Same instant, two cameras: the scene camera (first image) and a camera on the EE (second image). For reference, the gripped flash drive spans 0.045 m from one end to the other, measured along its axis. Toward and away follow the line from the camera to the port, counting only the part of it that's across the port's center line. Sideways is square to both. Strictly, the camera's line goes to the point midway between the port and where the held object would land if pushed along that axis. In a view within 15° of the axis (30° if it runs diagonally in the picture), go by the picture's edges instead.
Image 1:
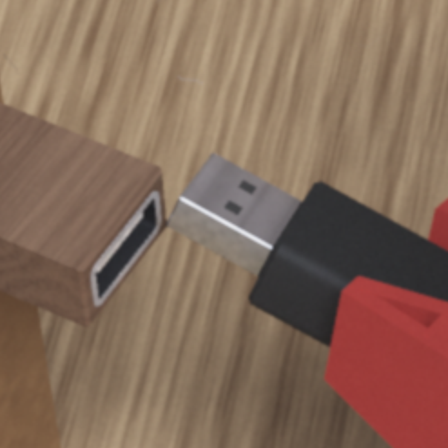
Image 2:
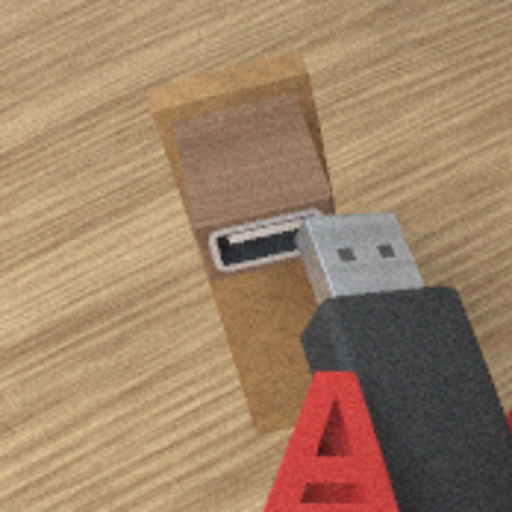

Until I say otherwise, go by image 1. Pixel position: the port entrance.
[126, 248]

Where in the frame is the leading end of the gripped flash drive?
[188, 188]

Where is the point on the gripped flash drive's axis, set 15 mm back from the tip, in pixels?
[304, 251]

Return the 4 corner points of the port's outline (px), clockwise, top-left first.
[154, 195], [157, 226], [98, 301], [94, 271]

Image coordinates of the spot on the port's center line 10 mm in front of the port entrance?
[203, 280]

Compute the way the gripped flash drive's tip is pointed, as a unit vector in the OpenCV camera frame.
[-0.88, -0.48, -0.04]

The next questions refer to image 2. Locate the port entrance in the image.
[268, 240]

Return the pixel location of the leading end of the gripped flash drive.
[344, 223]

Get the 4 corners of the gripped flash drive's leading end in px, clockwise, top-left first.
[304, 216], [394, 209], [381, 231], [293, 238]

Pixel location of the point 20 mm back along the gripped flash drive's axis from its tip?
[400, 373]

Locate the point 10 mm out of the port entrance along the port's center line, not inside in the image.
[282, 296]

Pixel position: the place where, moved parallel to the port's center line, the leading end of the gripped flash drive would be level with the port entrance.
[339, 209]

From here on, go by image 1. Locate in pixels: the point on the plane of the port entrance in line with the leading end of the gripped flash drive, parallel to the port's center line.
[167, 179]

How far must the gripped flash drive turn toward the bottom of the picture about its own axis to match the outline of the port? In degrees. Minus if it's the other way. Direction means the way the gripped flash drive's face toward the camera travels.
22

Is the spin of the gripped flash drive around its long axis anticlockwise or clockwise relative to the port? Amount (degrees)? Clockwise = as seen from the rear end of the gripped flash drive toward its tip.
Clockwise, 22 degrees

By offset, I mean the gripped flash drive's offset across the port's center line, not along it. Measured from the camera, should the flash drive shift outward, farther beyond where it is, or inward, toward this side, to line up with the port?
Inward

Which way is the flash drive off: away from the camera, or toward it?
away

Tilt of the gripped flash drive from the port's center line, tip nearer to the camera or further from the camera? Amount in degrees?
Nearer, 17 degrees

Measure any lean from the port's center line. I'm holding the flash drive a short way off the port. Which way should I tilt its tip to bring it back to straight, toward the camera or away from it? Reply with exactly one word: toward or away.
away

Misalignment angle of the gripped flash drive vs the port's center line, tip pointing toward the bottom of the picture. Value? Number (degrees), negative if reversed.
-6

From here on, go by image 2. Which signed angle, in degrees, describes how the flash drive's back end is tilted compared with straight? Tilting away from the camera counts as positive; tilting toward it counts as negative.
+18°
